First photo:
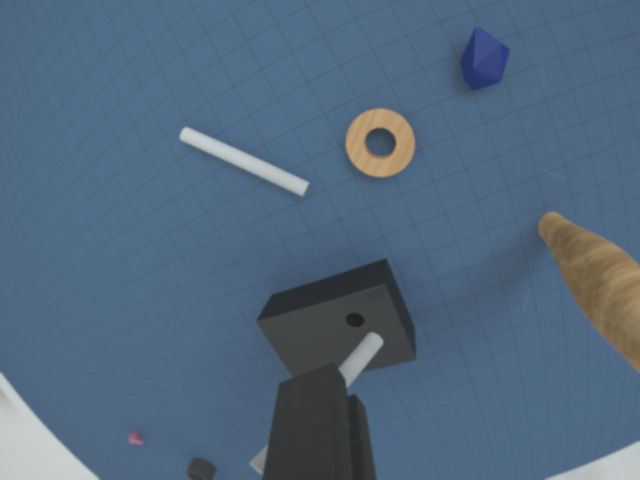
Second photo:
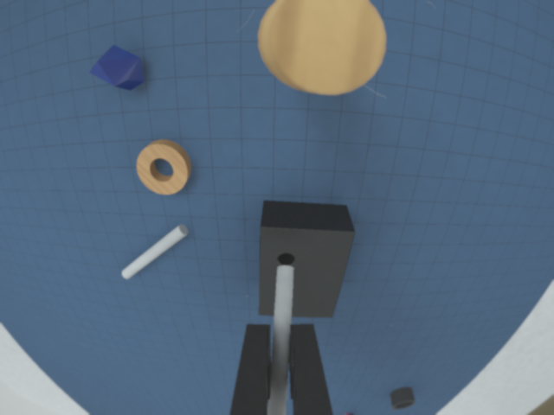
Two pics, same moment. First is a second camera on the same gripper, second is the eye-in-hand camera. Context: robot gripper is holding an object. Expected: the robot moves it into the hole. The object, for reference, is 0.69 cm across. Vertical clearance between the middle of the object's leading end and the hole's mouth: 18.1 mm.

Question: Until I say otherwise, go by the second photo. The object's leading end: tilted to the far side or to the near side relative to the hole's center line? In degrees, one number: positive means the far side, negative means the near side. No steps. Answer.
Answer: -30

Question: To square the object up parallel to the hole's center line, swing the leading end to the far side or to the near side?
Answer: far side

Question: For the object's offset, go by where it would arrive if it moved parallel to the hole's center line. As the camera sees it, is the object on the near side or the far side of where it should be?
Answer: the near side

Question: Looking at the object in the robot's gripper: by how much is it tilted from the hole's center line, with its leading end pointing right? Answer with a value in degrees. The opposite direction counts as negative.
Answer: 3

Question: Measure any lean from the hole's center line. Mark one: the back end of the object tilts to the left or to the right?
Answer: left
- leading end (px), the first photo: [375, 339]
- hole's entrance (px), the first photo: [354, 321]
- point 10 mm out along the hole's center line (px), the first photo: [351, 335]
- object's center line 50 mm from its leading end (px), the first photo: [290, 436]
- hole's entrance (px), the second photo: [286, 260]
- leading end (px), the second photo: [285, 268]
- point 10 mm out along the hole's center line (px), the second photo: [286, 274]
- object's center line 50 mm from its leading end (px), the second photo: [278, 388]
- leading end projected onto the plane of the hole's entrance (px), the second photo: [285, 241]
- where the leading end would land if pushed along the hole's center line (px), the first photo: [378, 312]

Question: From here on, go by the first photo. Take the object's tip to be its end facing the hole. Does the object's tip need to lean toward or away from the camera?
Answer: It needs to lean away from the camera.

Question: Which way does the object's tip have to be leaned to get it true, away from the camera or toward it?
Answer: Away

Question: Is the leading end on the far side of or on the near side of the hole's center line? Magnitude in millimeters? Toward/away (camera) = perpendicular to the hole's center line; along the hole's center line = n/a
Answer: near side, 6.4 mm

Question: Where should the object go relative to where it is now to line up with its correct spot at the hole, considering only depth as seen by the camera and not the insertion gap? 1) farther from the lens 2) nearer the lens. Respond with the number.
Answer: 1

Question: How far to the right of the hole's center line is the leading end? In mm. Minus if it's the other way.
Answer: 9.6
